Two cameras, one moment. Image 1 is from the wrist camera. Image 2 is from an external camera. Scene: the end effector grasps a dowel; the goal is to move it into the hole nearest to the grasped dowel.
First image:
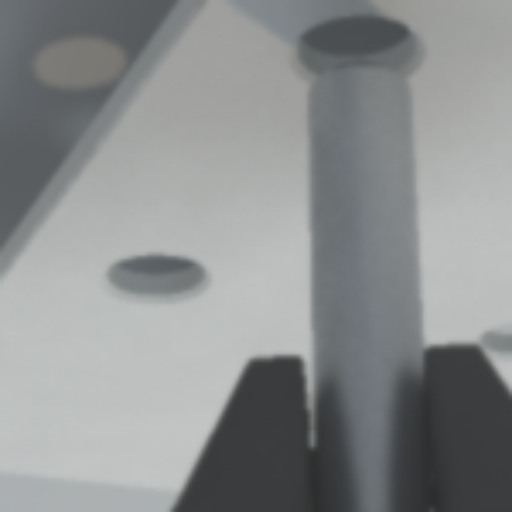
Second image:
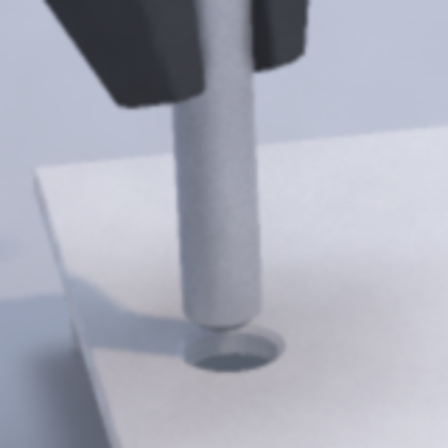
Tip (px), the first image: [359, 78]
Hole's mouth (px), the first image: [357, 55]
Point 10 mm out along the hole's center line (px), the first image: [364, 149]
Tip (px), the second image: [223, 318]
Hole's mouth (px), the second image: [231, 347]
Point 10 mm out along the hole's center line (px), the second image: [228, 270]
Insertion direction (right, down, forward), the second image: [0.04, 0.88, 0.47]
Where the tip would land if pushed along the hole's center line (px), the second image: [224, 344]
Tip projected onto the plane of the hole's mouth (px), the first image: [357, 47]

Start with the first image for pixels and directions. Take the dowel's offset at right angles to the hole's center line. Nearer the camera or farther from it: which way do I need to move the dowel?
Farther from it.

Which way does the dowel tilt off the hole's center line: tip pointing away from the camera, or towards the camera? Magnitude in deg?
Towards, 2 degrees

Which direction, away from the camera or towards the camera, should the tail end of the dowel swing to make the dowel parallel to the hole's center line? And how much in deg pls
Towards, 2 degrees

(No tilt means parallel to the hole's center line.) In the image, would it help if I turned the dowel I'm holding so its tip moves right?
No

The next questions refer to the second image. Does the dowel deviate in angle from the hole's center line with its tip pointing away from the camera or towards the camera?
Away

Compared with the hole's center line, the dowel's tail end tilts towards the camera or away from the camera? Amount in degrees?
Towards, 3 degrees
